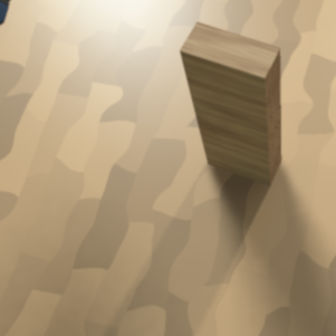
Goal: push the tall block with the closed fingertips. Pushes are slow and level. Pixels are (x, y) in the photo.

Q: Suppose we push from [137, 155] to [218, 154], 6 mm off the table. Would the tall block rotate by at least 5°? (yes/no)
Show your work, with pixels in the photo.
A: In the photo, it goes mostly right.
The center of mass is at [238, 114]. Projected to the push's height, it's at [243, 156].
The push's line passes through the center of mass.
Pushing right, through the center of mass, slides it with almost no turn.
Answer: no
